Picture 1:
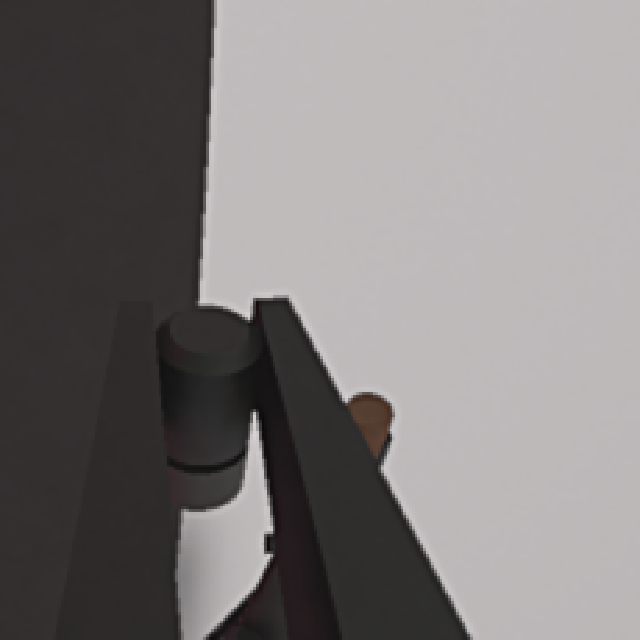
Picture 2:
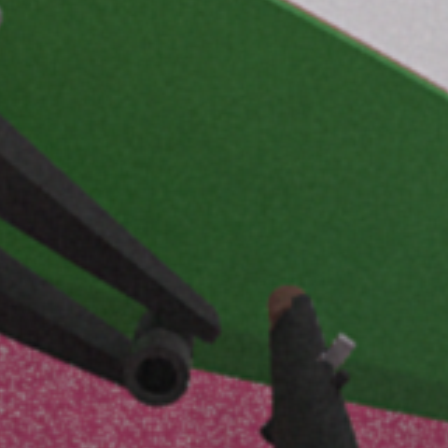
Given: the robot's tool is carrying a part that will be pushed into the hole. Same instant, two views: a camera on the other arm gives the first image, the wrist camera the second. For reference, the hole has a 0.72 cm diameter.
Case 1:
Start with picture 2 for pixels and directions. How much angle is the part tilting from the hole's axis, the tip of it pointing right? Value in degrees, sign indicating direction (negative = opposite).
-1.3
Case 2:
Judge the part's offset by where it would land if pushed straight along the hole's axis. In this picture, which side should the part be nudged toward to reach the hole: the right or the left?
It should be nudged toward the left.
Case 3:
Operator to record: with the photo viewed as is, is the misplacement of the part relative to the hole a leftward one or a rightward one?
Rightward
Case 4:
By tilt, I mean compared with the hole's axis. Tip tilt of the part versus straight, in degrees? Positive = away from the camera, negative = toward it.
-6.1°
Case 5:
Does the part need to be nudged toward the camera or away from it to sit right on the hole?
Away from it
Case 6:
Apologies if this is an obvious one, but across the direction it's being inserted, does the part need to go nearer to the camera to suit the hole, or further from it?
further
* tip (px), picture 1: (370, 409)
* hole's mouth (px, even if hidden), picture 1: (195, 476)
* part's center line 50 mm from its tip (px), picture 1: (290, 596)
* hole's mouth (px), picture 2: (156, 377)
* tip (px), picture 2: (287, 302)
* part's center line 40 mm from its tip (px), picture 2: (308, 428)
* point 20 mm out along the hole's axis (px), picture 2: (146, 426)
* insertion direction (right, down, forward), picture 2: [0.00, -0.18, 0.98]
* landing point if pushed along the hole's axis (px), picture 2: (287, 302)
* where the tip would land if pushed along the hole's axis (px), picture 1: (371, 407)
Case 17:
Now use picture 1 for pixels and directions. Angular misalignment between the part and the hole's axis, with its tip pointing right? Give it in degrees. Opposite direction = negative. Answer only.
+5.5
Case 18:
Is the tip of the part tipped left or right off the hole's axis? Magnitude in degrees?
right, 5.5°
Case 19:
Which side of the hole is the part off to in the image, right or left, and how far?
Right, 20.6 mm
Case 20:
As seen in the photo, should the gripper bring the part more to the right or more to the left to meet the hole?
It should bring it more to the left.
